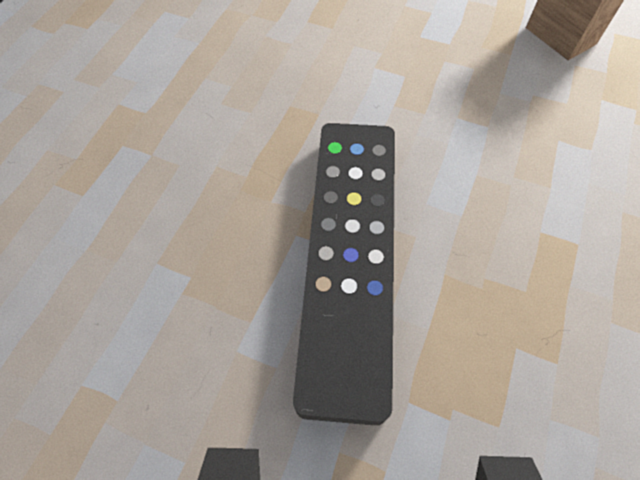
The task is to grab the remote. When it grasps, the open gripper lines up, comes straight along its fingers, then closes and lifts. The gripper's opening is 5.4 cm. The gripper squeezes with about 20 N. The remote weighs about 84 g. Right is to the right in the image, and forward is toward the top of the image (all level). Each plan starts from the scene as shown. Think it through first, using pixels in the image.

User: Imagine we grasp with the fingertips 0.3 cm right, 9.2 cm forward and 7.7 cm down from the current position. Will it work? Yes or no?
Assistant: Open fingertips: (296, 261) and (406, 263)
Their height above the table: 1.0 cm
Way in: clear.
The fingers overlap it by 1.8 cm from their tips.
Width at the pads: 4.1 cm
Once gripped, the pads press on it head-on.
Weight: about 84 g
Center of mass: (350, 255)
The pads can hold that.
Answer: Yes

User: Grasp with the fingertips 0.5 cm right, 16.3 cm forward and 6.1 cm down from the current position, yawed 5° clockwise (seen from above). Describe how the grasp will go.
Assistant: Open fingertips: (303, 124) and (404, 132)
Their height above the table: 2.6 cm
Way in: clear.
Between the pads: nothing. They close 0.6 cm to the side of it.
Answer: The fingers miss it, and close on air.

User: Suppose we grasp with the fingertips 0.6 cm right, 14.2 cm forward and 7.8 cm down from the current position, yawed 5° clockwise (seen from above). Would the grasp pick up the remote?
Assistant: Open fingertips: (306, 174) and (405, 183)
Their height above the table: 0.9 cm
Way in: clear.
The fingers overlap it by 1.8 cm from their tips.
Width at the pads: 4.1 cm
Once gripped, the pads press on it head-on.
Weight: about 84 g
Center of mass: (350, 255)
The pads can hold that.
Answer: Yes.

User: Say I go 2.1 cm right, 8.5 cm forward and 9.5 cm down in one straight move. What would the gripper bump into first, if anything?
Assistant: Path of the gripper's tip: (367, 466) to (386, 288)
Height above the table: 8.7 cm to -0.8 cm
After 9.1 cm, a finger hits the remote at (321, 329).
Answer: The remote
